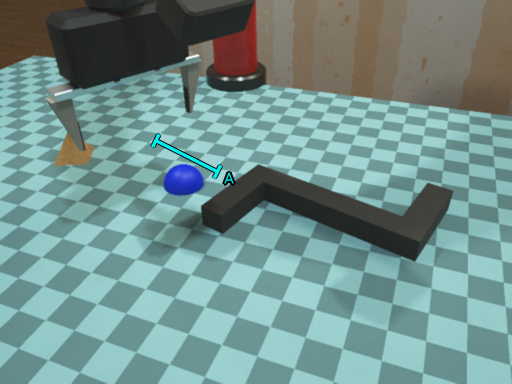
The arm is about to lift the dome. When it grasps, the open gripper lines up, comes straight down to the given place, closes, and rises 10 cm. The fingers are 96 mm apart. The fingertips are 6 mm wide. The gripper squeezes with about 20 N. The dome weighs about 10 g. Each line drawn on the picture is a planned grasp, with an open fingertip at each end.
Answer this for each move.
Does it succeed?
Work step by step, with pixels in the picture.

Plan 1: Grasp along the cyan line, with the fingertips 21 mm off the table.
Open fingertips: [155, 140] and [217, 171]
Way in: clear.
Between the pads: nothing. They close 6 mm short of it.
Answer: No
